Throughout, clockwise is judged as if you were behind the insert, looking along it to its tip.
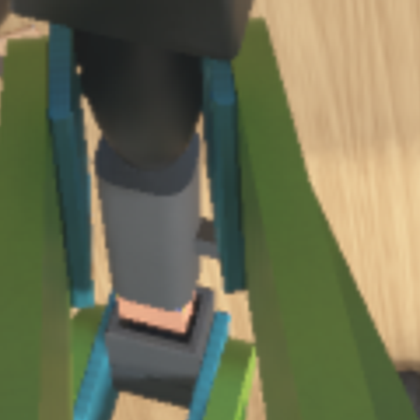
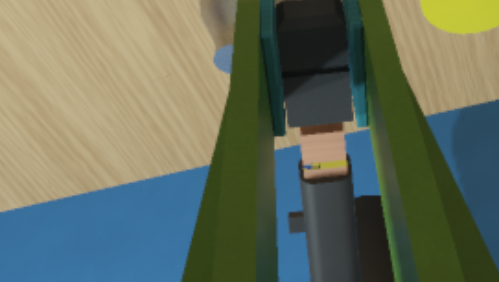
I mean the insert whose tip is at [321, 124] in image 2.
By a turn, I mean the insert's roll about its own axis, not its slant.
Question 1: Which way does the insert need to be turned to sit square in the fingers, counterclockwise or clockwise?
counterclockwise
